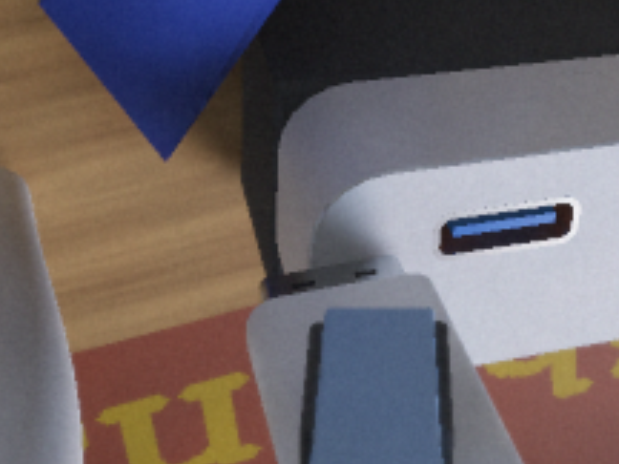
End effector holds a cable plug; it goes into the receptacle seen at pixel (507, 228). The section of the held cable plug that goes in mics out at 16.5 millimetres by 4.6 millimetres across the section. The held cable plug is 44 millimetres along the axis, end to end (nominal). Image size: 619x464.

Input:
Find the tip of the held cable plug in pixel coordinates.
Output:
(329,281)

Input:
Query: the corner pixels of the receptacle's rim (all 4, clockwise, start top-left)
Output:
(441,220), (574,201), (570,236), (437,256)

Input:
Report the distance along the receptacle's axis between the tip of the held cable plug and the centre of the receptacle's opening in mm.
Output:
0.4 mm

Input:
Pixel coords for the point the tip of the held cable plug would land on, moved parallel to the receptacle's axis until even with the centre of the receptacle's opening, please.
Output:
(328,279)

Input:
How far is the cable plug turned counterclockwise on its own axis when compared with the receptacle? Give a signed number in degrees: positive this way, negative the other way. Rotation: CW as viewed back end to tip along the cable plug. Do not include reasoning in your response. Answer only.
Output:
+2

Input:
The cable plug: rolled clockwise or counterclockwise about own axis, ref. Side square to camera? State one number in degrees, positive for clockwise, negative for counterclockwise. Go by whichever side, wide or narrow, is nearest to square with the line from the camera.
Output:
+16

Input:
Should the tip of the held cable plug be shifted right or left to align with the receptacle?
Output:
right

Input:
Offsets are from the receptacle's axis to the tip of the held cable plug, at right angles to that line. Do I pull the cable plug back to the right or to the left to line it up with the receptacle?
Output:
right

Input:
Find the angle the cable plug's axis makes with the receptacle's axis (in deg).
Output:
4 deg
